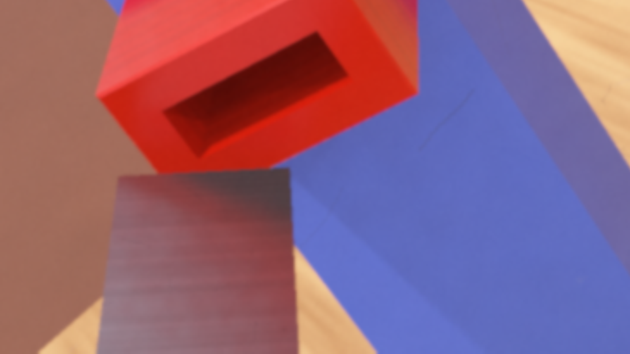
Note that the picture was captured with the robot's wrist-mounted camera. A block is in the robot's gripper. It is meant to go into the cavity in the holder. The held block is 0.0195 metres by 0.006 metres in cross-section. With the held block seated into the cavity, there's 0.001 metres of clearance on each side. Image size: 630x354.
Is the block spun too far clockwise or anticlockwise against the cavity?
clockwise

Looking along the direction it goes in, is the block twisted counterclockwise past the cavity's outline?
No.

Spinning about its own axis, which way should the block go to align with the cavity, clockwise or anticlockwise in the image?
It should go anticlockwise.

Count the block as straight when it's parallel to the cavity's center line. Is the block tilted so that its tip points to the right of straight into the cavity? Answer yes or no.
no

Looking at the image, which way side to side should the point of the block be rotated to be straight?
Right

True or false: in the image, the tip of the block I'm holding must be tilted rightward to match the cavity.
True

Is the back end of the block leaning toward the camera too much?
Yes

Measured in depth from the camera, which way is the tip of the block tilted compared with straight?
Away from the camera

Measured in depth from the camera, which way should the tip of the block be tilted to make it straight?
Toward the camera

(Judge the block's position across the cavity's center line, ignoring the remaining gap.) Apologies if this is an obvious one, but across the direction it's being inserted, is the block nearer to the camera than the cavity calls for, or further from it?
further

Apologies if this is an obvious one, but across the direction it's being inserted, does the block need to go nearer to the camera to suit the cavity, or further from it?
nearer

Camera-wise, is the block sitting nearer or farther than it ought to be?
farther

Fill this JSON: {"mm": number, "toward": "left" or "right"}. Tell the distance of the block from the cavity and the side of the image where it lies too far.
{"mm": 4, "toward": "left"}
